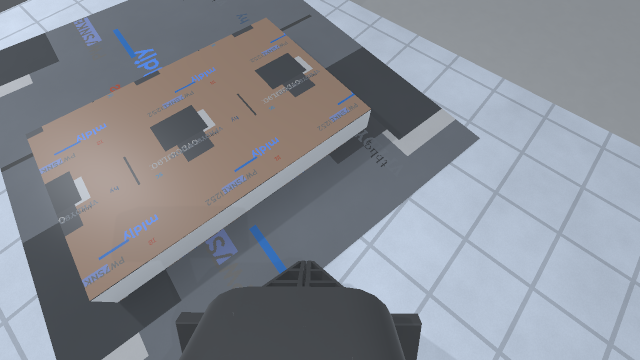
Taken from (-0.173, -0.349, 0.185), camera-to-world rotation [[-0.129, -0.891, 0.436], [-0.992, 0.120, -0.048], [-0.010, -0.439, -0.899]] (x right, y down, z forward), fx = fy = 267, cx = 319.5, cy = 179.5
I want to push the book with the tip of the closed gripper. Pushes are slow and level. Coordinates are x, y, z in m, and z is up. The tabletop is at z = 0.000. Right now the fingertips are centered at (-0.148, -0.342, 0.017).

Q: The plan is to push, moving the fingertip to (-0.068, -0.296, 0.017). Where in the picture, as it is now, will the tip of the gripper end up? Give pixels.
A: (231, 161)

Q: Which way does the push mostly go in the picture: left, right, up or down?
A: up

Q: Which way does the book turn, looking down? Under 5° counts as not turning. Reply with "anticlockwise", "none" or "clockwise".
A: none
